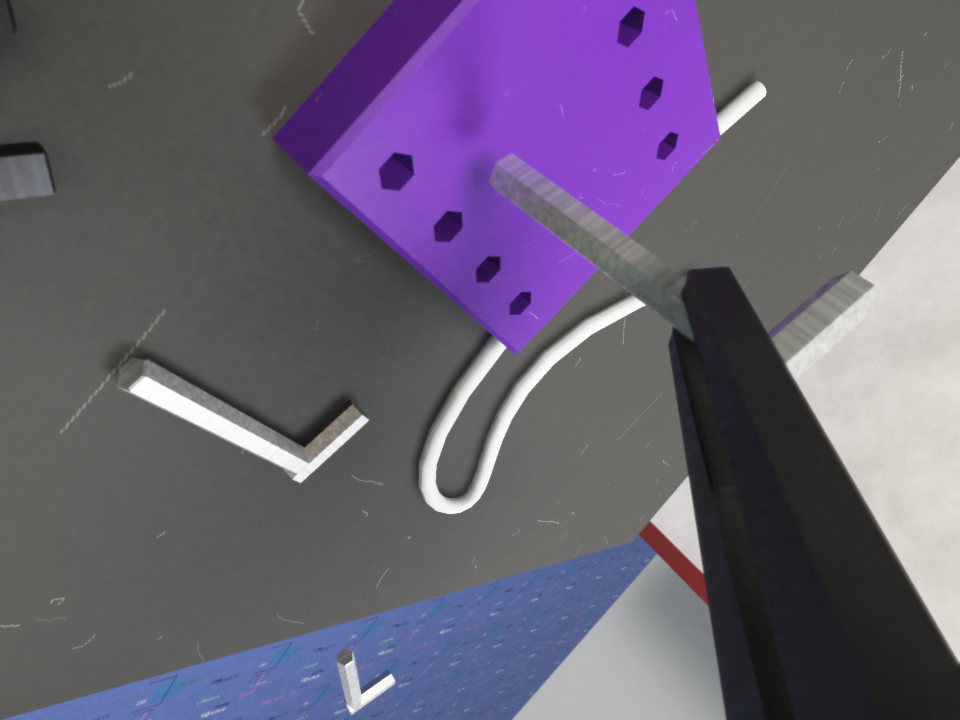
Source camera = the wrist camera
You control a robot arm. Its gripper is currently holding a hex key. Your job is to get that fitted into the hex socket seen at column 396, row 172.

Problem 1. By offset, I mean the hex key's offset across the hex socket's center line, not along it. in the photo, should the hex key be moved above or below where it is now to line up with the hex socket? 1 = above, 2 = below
2
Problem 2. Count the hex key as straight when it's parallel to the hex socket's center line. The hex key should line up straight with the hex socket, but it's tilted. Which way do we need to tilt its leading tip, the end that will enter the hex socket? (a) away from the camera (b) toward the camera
a
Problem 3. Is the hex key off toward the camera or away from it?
away
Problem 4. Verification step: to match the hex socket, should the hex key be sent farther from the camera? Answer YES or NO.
NO
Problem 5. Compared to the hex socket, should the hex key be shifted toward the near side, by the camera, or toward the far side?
Toward the near side, 13.8 mm.
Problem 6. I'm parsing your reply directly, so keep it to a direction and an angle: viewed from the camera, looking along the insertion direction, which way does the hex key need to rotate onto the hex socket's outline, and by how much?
counterclockwise 24°
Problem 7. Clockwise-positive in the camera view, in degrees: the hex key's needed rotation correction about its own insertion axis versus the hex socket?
-24°
